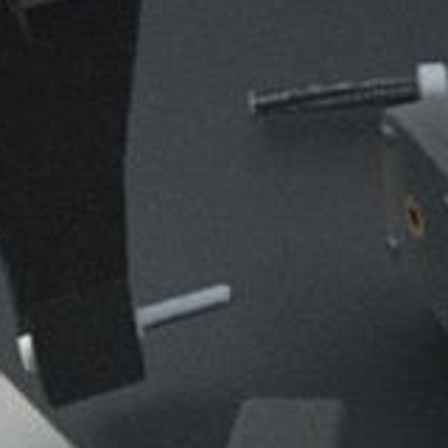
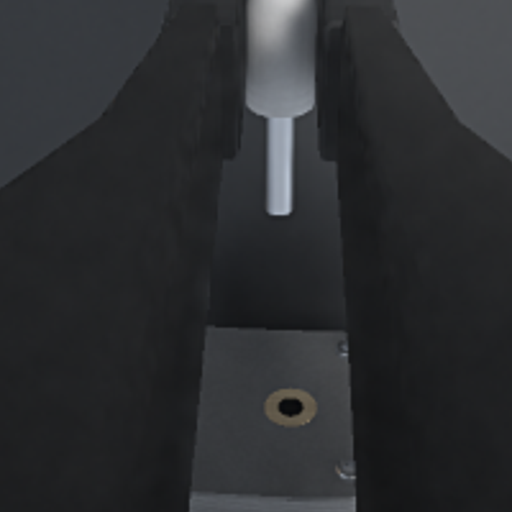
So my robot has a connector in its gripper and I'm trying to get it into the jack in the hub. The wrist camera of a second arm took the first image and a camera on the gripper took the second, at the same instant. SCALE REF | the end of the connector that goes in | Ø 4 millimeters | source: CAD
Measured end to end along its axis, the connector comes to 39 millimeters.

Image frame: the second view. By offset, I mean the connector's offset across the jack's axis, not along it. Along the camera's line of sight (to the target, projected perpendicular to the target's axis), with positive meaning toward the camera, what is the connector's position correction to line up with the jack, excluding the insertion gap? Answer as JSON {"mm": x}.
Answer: {"mm": 3.0}
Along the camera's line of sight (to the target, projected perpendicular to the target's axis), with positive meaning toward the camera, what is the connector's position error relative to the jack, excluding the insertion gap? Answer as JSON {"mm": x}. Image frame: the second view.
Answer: {"mm": -3.0}
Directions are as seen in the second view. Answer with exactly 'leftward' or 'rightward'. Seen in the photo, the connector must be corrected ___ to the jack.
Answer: rightward
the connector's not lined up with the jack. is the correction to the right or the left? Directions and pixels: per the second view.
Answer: to the right
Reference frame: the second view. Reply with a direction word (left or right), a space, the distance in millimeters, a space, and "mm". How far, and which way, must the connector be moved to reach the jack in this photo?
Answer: right 2.5 mm
